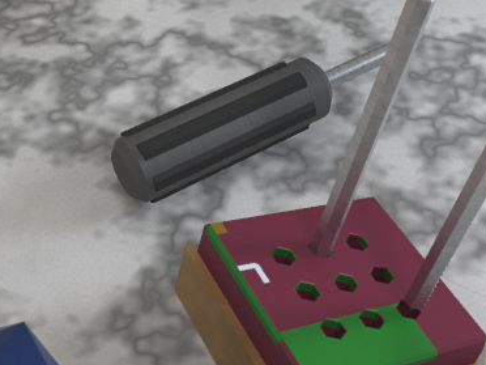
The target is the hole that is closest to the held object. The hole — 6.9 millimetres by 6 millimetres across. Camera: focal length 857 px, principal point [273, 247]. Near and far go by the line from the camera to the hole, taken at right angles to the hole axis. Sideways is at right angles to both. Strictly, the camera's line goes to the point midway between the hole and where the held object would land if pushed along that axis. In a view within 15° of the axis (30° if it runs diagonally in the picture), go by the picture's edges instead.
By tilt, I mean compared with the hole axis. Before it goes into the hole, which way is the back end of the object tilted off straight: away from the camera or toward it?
The back end is tilted 8° toward the camera.
